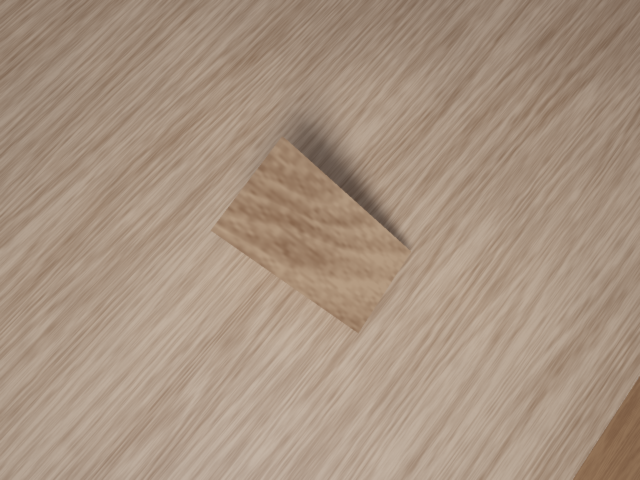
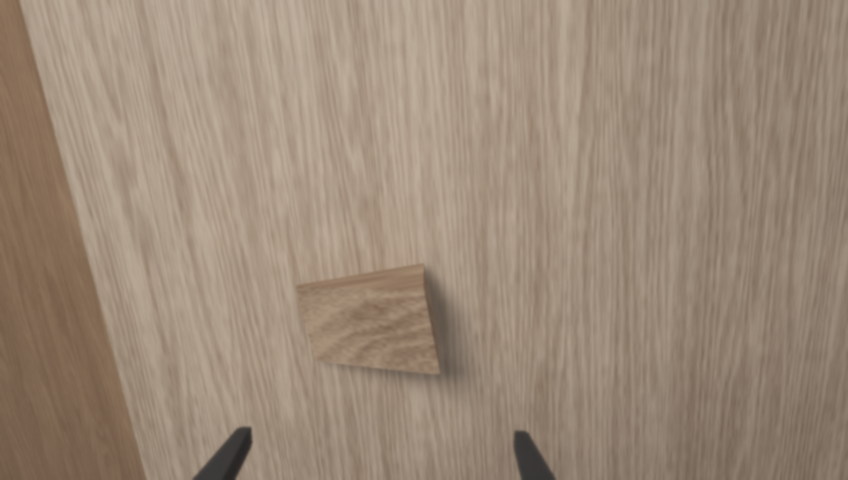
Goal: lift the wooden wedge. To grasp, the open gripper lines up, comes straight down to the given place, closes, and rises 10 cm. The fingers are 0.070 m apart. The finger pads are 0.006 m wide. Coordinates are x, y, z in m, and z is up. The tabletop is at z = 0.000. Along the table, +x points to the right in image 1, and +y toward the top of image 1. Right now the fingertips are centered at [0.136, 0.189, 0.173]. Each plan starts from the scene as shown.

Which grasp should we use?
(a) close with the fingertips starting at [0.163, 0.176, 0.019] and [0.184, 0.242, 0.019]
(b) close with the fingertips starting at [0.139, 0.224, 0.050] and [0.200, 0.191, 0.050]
(a)
